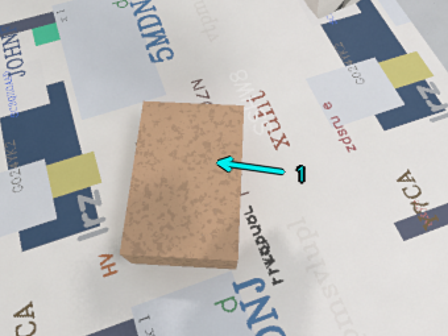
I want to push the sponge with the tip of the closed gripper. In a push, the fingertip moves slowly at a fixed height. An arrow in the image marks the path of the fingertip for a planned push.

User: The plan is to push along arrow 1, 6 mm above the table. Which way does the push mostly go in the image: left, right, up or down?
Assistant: left

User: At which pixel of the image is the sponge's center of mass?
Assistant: (188, 183)

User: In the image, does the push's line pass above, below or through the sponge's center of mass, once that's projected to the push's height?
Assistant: Above it

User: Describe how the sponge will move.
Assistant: It slides, and turns counterclockwise by about 25° (seen from above).
